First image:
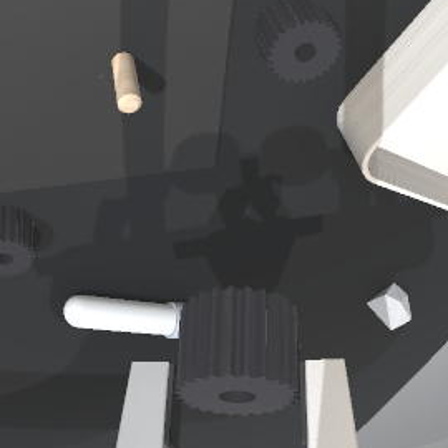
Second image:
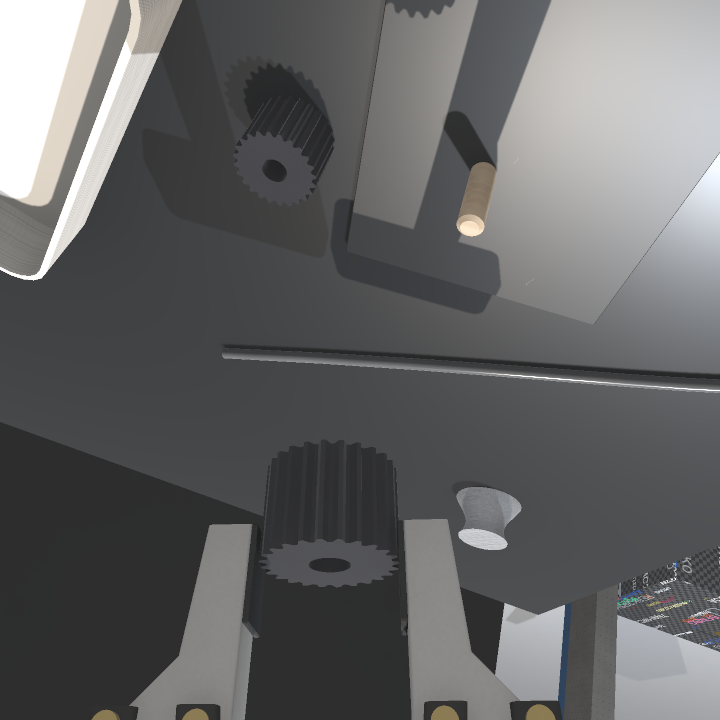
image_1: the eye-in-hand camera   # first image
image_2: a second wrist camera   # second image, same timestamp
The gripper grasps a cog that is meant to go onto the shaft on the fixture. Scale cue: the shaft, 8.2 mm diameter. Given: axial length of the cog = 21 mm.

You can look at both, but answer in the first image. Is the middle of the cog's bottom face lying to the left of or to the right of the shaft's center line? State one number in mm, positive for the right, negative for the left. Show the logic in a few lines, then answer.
Leading end at (239, 315), shaft at (130, 106)
Gap along the axis ≈ 85.2 mm
Pushed straight on, it lands at (177, 95)
Its miss has a component of 48.5 px to the right
Scale that way ≈ 2.99 px/mm
Offset = 48.5 / 2.99 = 16.2 mm
=> 16.2
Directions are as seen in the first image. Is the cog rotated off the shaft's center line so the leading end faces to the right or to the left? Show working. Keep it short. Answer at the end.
Leading end at (239, 315)
20 mm back along its center line: (237, 394)
If it were straight, that would be at (261, 390)
The difference has a component of 24.1 px to the left
At about 4.48 px/mm, that's 24.1 / 4.48 = 5.4 mm
Its back end leans asin(5.4 / 20) = 16° that way, so its leading end points to the right
=> Right
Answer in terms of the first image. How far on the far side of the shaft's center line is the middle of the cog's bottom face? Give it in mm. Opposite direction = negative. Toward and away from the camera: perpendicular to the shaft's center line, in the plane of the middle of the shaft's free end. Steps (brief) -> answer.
The first image: leading end at (239, 315), shaft at (130, 106)
The second image: leading end at (332, 471), shaft at (469, 228)
Let g be the gap along the axis, d the offset away from the first image's camera, and s the offset to the right in the first image
s ≈ 16.2 mm
In the first image it looks 52.6 mm out along the axis: 0.63 g + 0.78 d - 0.05 s = 52.6
In the second image it looks 57.0 mm out along the axis: 0.66 g - 0.75 d + 0.06 s = 57.0
Solving: g = 84.8 mm, d = 0.0 mm
=> 0.0
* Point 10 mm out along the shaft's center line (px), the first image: (133, 125)
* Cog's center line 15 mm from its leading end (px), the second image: (330, 537)
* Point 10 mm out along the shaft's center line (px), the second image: (463, 251)
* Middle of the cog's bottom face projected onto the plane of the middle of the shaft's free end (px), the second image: (415, 220)
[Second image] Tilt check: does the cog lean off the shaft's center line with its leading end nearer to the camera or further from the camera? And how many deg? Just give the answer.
3 degrees further
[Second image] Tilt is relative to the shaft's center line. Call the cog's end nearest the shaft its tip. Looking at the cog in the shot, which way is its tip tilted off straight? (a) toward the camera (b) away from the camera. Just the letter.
b
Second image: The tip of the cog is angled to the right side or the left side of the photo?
It is angled to the left side.
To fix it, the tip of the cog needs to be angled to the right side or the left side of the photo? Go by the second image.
It needs to be angled to the right side.
